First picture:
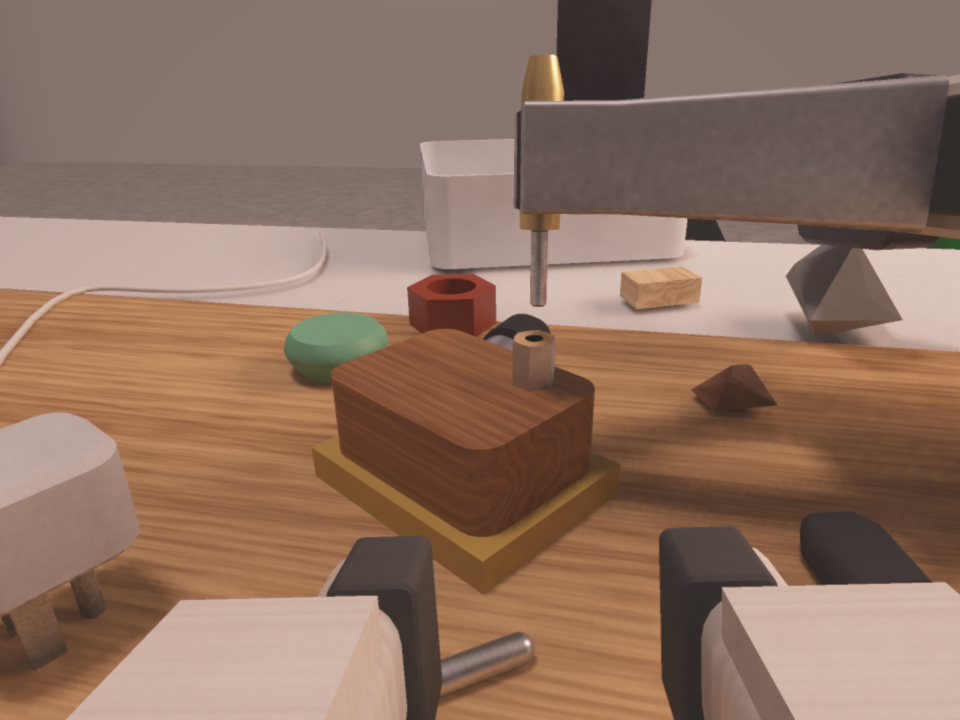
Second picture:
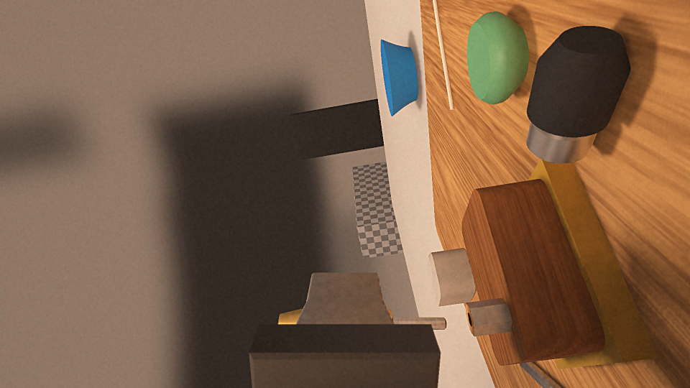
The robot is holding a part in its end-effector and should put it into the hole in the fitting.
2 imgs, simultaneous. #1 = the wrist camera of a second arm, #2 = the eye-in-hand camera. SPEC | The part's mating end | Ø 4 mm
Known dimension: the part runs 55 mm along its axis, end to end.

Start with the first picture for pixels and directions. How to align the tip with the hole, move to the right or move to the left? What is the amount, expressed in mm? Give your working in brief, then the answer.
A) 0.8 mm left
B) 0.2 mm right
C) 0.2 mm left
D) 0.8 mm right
Tip at (538, 306), hole at (534, 338)
Gap along the axis ≈ 8.1 mm
Pushed straight in, it lands at (537, 337)
Its miss has a component of 3.3 px to the right
Scale that way ≈ 4.16 px/mm
Offset = 3.3 / 4.16 = 0.8 mm
So: A
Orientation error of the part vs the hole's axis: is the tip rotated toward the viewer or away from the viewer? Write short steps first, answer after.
If it were straight, the part would be seen about 70° from end-on
It's seen about 80° from end-on
Its tail end leans 80 - 70 = 10° away from the viewer, so its tip points toward the viewer
So: toward
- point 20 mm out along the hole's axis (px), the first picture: (535, 258)
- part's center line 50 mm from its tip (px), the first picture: (542, 79)
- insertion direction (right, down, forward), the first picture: [0.02, 0.91, 0.42]
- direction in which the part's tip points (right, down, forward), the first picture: [0.00, 0.97, 0.26]
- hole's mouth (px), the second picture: (469, 319)
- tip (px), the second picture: (445, 323)
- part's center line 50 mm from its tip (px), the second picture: (293, 323)
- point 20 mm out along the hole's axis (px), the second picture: (409, 327)
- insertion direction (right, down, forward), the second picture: [0.98, -0.16, -0.07]
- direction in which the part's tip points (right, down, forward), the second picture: [1.00, 0.00, 0.00]
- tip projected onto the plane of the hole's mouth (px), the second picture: (470, 320)
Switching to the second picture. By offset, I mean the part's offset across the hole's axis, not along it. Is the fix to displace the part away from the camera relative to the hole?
Yes
